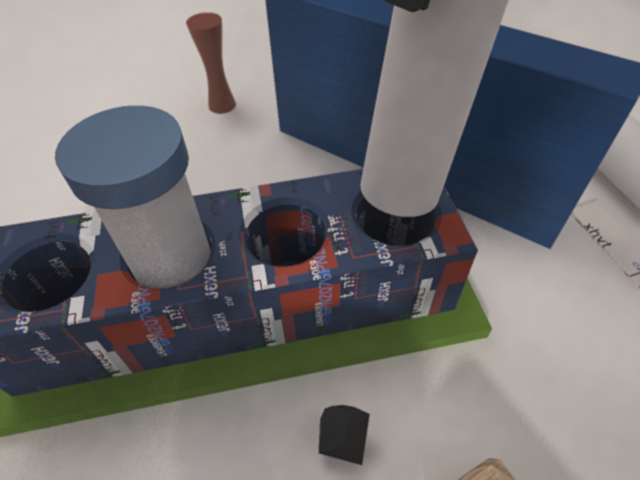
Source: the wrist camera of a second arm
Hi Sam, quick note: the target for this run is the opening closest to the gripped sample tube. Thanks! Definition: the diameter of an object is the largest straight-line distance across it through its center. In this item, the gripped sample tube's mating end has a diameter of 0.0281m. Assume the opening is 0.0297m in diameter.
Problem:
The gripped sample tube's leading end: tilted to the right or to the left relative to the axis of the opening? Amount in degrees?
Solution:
4.9 degrees left
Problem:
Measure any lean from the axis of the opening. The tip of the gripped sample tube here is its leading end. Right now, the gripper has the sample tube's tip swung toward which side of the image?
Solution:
Left
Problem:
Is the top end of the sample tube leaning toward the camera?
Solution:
No
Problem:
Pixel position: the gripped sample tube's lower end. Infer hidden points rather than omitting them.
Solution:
(399, 191)
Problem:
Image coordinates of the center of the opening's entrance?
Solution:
(396, 211)
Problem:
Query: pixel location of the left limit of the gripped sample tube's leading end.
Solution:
(364, 184)
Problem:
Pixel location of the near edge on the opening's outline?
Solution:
(391, 241)
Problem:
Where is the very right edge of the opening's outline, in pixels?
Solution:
(436, 217)
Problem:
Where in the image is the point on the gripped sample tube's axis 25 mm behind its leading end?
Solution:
(415, 132)
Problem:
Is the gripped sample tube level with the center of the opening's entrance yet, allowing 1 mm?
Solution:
no
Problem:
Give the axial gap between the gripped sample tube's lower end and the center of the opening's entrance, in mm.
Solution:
10.1
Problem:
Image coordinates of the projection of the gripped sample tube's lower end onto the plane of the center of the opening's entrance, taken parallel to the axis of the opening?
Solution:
(396, 210)
